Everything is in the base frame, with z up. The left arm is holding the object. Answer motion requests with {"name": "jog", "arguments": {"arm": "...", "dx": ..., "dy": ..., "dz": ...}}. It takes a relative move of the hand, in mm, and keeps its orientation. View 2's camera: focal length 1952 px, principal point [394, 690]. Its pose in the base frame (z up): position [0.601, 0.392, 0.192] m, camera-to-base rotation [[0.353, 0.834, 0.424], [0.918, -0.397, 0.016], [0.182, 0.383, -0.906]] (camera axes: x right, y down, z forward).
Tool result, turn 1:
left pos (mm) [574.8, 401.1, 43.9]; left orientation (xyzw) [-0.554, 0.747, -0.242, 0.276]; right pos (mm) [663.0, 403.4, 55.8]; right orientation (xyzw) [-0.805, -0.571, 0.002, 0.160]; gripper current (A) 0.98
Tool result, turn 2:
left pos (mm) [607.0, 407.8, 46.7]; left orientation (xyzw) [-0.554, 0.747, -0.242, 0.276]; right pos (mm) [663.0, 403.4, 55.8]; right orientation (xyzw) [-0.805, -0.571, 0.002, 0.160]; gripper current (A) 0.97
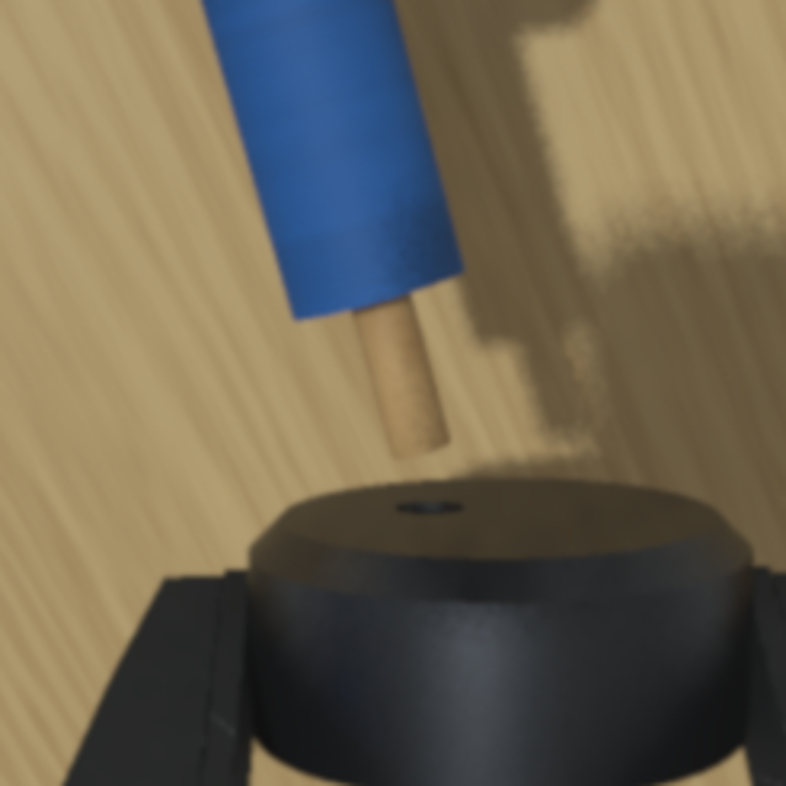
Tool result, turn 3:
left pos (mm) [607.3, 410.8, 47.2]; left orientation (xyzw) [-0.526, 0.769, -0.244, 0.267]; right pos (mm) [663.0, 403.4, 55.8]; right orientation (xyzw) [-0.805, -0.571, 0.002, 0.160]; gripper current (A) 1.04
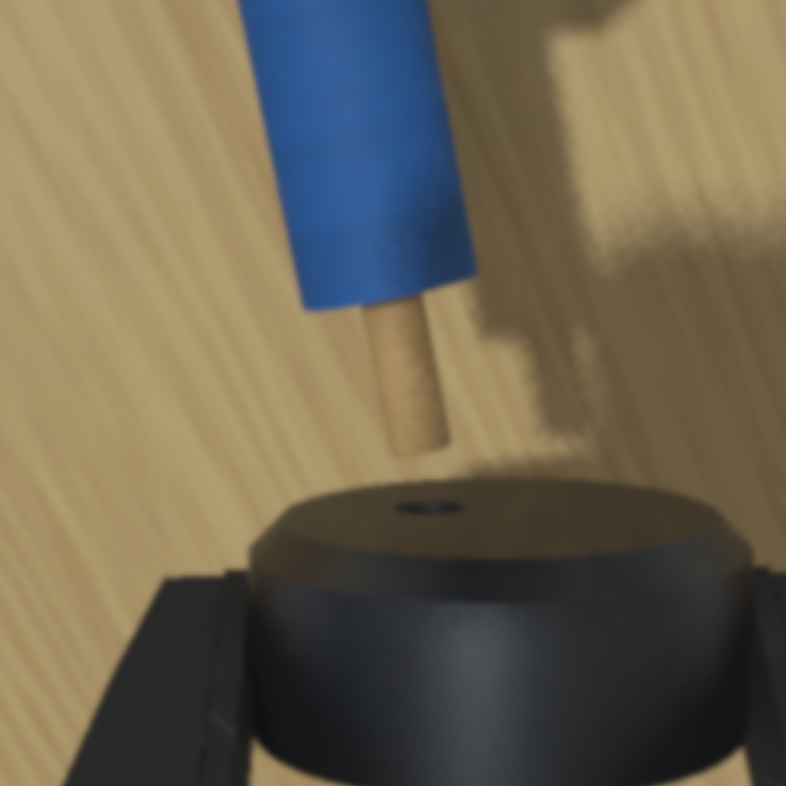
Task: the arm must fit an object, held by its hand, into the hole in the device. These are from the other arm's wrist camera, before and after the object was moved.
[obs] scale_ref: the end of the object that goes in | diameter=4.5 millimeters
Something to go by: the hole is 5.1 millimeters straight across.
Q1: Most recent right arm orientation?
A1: [-0.805, -0.571, 0.002, 0.160]
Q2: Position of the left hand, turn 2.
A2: [607.0, 407.8, 46.7]
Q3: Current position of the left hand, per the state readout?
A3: [607.3, 410.8, 47.2]
